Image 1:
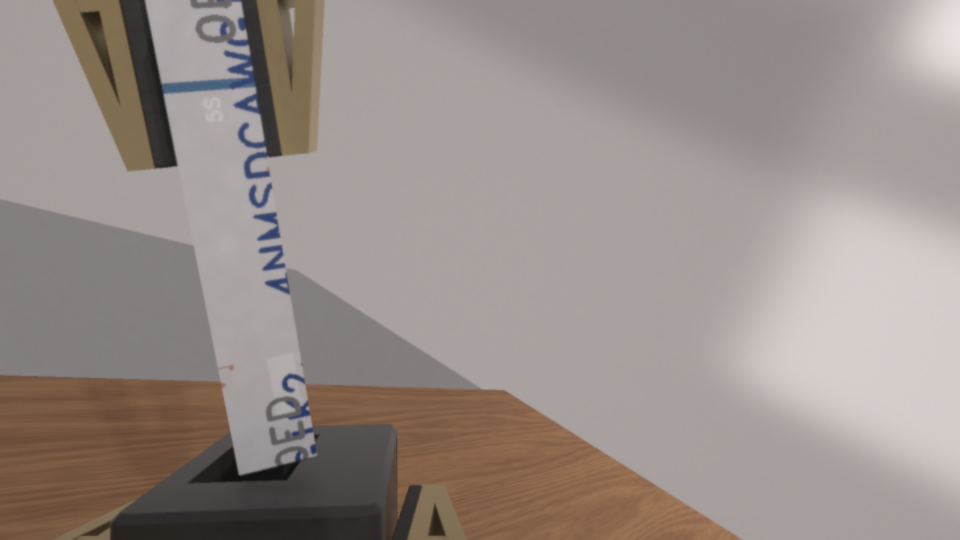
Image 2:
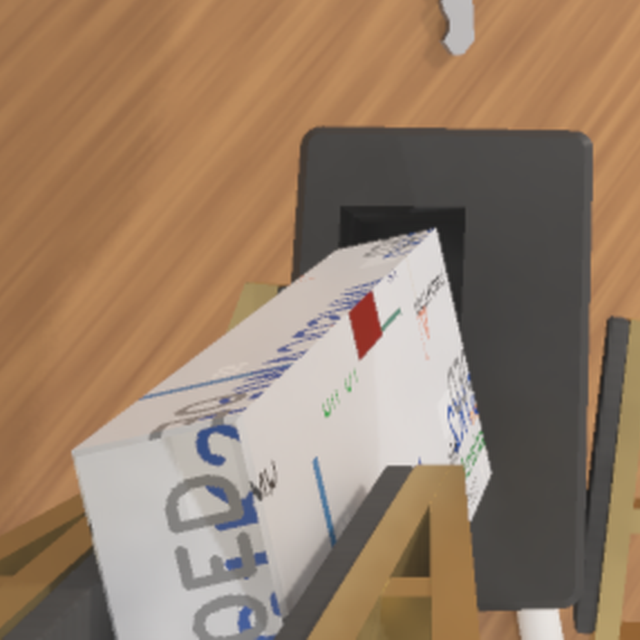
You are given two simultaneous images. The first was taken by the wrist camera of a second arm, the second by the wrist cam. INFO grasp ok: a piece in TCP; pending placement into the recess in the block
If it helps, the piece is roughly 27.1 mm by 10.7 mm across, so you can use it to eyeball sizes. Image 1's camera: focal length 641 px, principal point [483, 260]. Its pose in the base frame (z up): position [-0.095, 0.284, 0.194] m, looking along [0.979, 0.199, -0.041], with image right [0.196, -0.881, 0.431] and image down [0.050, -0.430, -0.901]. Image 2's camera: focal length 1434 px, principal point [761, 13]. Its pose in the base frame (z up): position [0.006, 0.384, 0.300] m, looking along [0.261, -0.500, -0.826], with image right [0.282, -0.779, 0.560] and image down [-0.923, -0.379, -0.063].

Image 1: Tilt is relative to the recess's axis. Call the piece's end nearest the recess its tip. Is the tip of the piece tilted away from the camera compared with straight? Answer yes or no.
yes

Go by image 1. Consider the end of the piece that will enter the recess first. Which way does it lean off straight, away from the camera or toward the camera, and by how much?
Away from the camera, 13.2°

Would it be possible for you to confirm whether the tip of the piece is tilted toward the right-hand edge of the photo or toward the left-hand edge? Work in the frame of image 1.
It is tilted toward the right-hand edge.

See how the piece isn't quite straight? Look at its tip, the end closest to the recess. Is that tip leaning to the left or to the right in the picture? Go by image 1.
Right

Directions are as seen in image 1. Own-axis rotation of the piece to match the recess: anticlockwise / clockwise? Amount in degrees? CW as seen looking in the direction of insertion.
clockwise, 13.3°

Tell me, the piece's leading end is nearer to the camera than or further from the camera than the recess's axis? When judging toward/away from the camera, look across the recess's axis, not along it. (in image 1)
nearer

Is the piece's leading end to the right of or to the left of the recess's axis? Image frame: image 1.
right

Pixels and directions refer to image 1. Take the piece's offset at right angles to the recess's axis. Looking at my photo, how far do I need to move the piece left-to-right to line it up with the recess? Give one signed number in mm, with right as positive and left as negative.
-1.9 mm

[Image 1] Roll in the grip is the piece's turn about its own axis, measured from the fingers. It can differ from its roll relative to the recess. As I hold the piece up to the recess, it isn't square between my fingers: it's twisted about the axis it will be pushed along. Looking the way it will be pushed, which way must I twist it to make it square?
Clockwise

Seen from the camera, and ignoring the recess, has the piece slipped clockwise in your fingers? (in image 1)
No
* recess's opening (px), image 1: [263, 455]
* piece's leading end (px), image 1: [275, 427]
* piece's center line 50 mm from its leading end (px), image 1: [219, 113]
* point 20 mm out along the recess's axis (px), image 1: [264, 333]
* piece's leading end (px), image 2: [414, 361]
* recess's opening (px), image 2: [396, 343]
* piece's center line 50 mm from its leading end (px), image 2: [273, 551]
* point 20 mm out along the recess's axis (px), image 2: [378, 342]
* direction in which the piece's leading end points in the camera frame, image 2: [-0.04, -0.03, 1.00]
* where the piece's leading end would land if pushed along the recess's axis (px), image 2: [418, 361]
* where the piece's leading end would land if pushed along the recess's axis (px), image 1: [275, 457]
